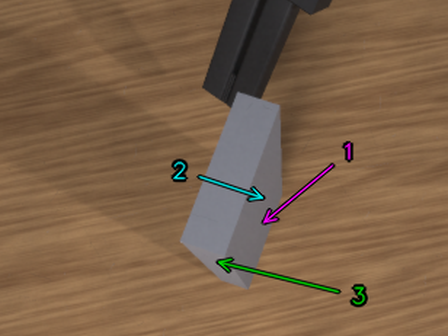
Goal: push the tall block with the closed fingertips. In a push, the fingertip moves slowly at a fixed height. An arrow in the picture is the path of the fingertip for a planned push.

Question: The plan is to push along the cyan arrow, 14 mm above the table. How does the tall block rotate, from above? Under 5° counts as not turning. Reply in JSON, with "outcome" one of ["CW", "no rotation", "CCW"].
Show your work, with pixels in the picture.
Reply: The push goes from (199, 176) to (262, 197).
In the picture, it goes mostly right.
The center of mass is at (244, 211). Projected to the push's height, it's at (250, 232).
The push's line passes above the center of mass.
Pushing right, above the center of mass, turns it clockwise.
Answer: {"outcome": "CW"}
